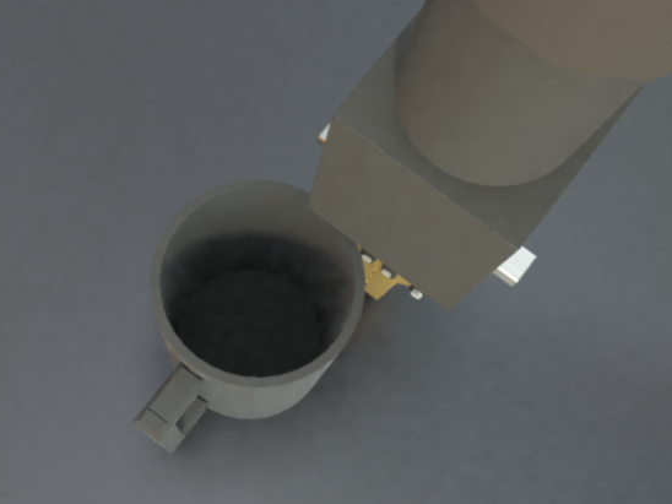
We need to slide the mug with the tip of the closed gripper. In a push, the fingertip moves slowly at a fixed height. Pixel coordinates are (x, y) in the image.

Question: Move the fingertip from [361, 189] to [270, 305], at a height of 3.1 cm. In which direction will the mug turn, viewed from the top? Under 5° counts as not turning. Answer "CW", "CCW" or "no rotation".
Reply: no rotation
